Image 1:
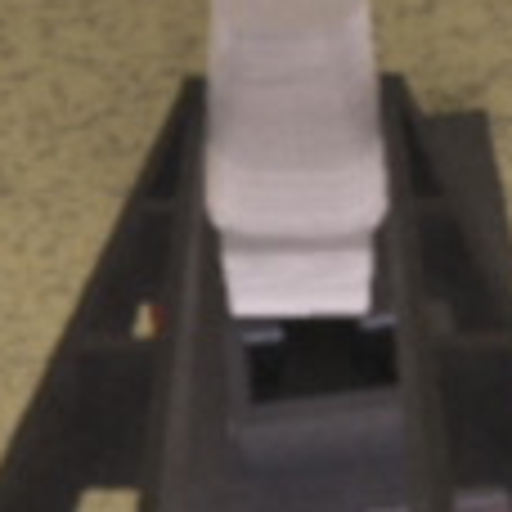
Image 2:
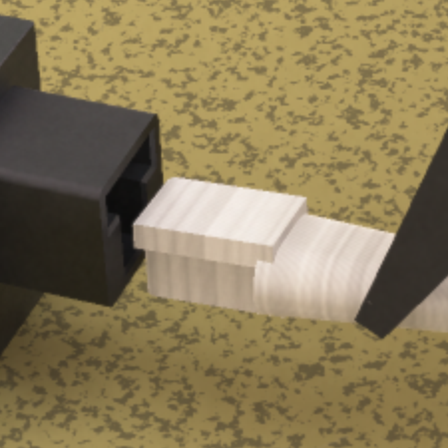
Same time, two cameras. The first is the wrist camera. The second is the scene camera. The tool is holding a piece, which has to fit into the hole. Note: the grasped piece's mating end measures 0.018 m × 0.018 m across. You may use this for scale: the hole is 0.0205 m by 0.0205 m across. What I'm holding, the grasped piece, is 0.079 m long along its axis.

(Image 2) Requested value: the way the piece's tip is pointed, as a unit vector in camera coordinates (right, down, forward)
[-0.94, -0.15, 0.30]
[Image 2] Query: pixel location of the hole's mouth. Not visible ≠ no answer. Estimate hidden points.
(133, 210)
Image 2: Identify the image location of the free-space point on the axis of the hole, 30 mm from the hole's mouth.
(288, 242)
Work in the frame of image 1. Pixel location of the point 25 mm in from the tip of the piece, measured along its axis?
(297, 184)
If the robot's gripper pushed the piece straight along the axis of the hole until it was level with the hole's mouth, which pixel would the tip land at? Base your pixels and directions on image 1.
(299, 253)
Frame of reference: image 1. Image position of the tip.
(299, 247)
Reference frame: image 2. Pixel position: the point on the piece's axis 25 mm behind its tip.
(281, 262)
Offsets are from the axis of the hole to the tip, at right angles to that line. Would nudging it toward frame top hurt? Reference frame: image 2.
No
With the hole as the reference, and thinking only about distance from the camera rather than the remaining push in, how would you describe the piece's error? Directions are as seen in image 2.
Further from the camera than the target
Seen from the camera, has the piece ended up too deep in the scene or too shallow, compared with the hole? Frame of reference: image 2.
Too deep
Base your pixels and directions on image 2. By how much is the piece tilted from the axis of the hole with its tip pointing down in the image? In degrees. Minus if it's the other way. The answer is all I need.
3
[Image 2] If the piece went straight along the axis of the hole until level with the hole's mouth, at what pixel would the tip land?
(140, 239)
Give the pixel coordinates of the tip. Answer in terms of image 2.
(153, 242)
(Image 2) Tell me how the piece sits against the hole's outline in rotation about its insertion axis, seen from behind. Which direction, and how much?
Clockwise, 7 degrees
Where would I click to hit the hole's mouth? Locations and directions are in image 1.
(318, 310)
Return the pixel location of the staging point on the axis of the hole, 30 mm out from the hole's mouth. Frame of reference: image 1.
(322, 229)
